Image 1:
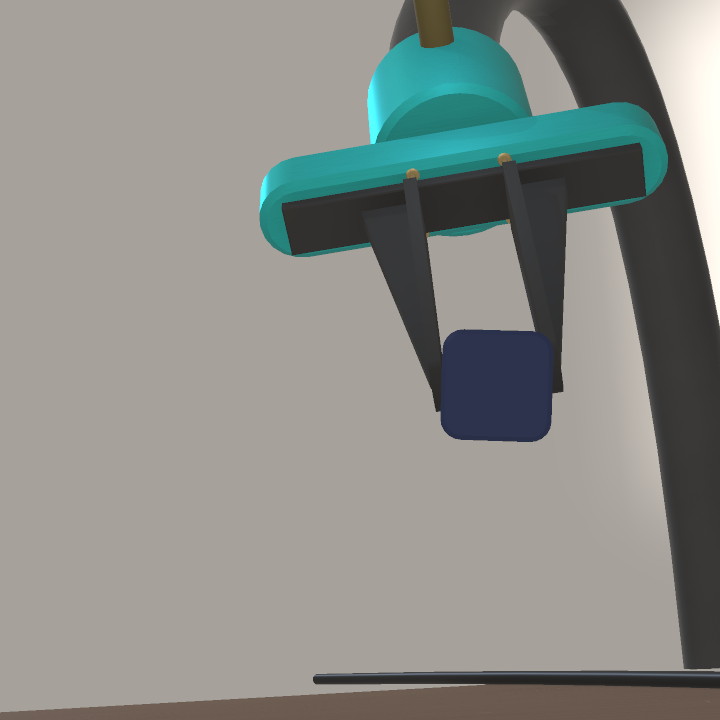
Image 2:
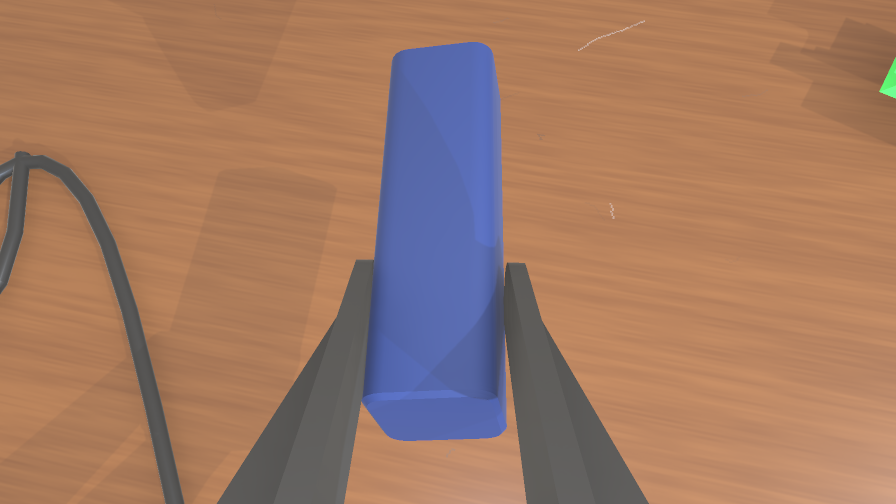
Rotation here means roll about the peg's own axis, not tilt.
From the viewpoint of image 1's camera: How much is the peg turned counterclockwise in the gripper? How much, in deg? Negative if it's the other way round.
-11
